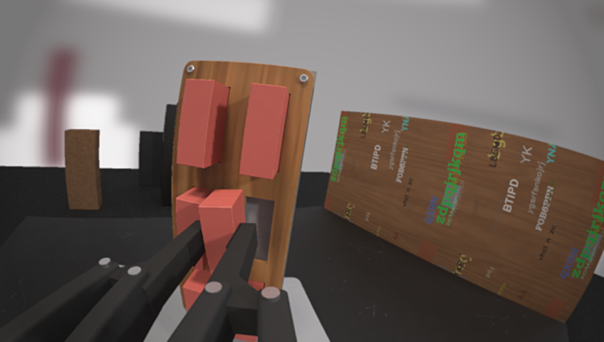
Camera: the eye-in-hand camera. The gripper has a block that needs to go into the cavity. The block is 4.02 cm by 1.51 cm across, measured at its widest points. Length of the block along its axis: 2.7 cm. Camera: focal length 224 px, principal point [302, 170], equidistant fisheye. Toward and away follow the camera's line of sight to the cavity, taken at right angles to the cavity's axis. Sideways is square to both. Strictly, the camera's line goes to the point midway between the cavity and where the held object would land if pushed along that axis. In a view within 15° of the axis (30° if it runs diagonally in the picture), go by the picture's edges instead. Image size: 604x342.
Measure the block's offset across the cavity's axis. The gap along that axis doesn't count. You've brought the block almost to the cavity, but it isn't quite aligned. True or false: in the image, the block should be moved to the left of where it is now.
False
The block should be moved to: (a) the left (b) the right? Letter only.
b
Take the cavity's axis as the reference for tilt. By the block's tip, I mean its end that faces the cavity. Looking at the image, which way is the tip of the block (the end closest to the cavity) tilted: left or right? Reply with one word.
left
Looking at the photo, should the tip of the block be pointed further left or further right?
It should be pointed further right.
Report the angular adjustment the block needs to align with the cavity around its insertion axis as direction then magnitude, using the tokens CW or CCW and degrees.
CW 9
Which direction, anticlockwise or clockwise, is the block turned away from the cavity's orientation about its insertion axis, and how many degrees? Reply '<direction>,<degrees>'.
anticlockwise,9
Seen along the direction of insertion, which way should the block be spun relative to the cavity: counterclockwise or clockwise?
It should be spun clockwise.
